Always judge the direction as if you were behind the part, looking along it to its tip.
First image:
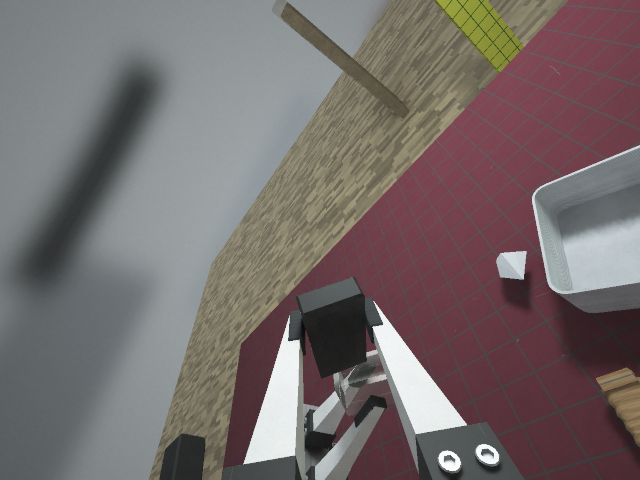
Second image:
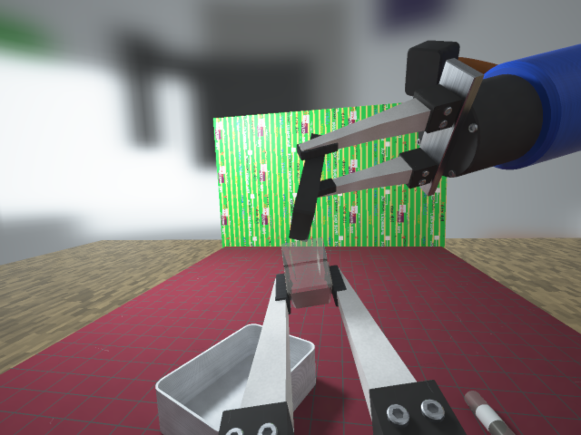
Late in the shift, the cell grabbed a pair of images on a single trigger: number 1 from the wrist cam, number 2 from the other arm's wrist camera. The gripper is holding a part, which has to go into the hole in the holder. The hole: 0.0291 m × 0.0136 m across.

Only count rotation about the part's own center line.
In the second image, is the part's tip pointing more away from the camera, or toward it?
toward

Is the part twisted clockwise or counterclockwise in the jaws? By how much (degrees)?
counterclockwise, 11°
